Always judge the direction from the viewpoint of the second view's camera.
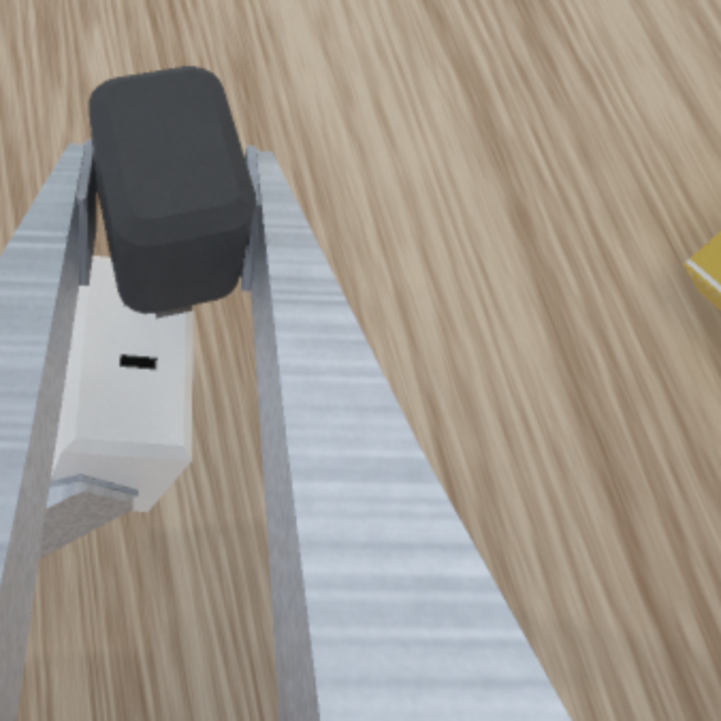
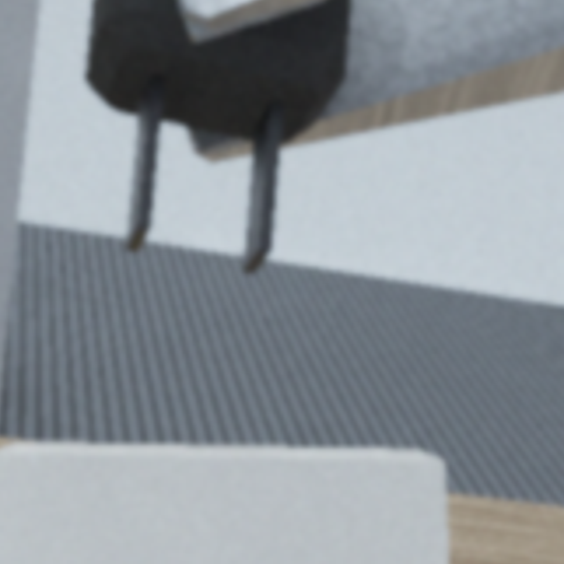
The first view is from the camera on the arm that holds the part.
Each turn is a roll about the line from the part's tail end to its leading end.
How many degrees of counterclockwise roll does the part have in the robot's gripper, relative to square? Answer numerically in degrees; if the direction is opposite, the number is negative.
-14
